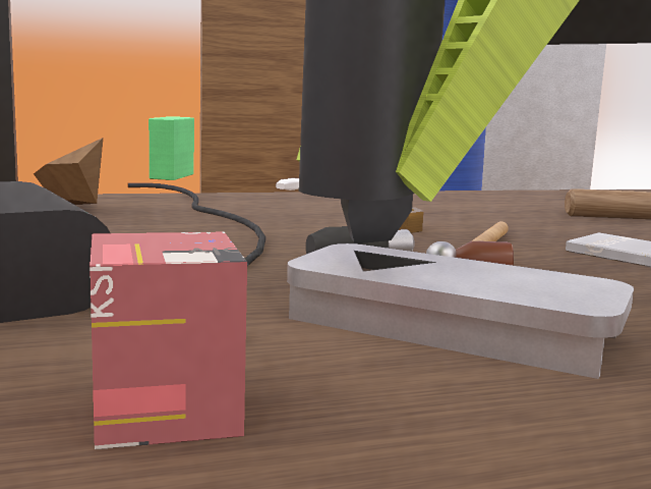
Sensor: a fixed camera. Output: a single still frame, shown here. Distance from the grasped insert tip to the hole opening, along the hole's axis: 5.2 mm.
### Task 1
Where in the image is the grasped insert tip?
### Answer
x=365, y=239

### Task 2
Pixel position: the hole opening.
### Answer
x=384, y=261

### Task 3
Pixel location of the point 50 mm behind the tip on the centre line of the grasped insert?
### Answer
x=374, y=77

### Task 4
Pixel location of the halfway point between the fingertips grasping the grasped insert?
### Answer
x=360, y=179

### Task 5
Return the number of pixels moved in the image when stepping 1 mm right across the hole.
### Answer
3.2

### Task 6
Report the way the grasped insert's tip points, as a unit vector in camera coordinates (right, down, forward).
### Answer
[-0.04, 0.98, 0.20]

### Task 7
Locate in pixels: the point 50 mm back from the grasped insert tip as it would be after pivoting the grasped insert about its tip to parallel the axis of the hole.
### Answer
x=373, y=77

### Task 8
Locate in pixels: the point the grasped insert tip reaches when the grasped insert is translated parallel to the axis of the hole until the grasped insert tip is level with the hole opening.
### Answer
x=364, y=255

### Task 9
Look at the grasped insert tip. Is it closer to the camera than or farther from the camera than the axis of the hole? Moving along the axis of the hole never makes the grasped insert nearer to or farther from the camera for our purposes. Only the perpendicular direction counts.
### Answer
farther

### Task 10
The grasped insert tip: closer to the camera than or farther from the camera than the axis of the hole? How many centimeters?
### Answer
farther, 0.55 cm
